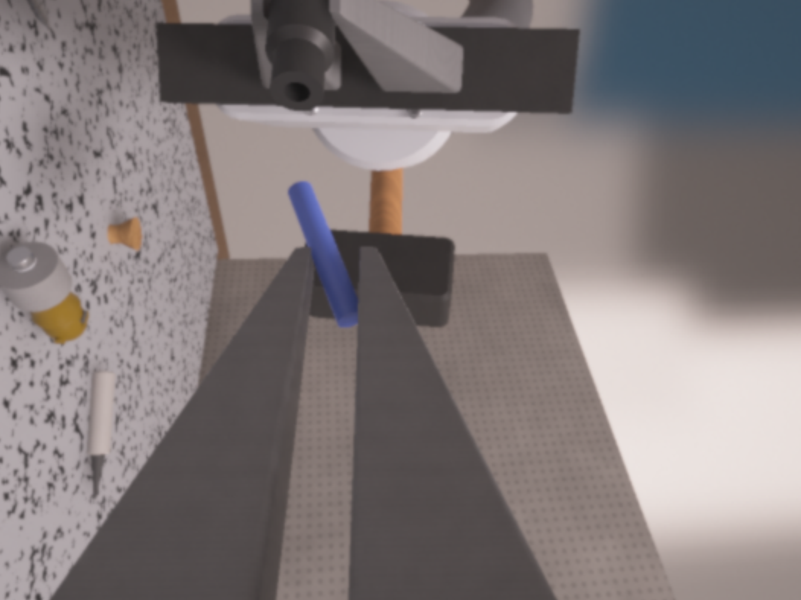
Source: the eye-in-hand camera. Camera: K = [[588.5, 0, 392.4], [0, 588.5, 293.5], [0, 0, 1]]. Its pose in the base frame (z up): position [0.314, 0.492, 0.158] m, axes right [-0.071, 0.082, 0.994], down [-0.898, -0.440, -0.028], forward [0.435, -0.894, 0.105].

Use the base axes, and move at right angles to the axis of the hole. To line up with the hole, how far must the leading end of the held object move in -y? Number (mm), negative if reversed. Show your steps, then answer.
Move right ≈ -1.6 mm, along [-0.05, -0.11, 0.99]
Move away from the camera ≈ -6.5 mm, along [0.01, -0.99, -0.11]
y: -1.6 × -0.11 + -6.5 × -0.99 = 6.6 mm
Answer: -6.6

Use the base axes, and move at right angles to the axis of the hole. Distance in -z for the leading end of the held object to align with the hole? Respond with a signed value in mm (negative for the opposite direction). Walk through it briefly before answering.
Move right ≈ -1.6 mm, along [-0.05, -0.11, 0.99]
Move away from the camera ≈ -6.5 mm, along [0.01, -0.99, -0.11]
z: -1.6 × 0.99 + -6.5 × -0.11 = -0.9 mm
Answer: +0.9

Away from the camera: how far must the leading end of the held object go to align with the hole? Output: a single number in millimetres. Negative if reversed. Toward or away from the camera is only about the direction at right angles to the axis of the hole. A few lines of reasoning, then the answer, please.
Leading end at (299, 190), hole at (297, 92)
Gap along the axis ≈ 16.0 mm
Pushed straight in, it lands at (304, 119)
Its miss has a component of 25.8 px away from the camera
Scale that way ≈ 4.0 px/mm
Offset = 25.8 / 4.0 = 6.4 mm
Answer: -6.4

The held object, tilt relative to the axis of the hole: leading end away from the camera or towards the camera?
away

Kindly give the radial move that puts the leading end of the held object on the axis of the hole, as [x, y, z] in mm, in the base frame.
[0.1, 6.6, -0.9]

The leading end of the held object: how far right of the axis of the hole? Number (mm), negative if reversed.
+1.6

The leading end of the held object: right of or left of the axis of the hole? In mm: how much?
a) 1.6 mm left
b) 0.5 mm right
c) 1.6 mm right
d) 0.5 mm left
c

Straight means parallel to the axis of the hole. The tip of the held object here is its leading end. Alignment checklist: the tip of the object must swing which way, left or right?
right

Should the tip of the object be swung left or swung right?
It should be swung right.

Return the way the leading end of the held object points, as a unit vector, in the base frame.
[0.95, -0.09, -0.29]

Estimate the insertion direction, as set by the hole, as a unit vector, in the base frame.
[1.00, 0.00, 0.05]

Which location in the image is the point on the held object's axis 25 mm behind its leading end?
(346, 309)

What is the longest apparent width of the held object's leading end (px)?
25 px

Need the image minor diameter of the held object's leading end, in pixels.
17 px

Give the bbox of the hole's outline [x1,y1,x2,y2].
[283, 82, 310, 101]

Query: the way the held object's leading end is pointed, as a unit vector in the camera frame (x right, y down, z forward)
[-0.36, -0.81, 0.46]

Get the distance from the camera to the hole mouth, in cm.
11.0 cm

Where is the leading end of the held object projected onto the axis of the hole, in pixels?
(291, 165)
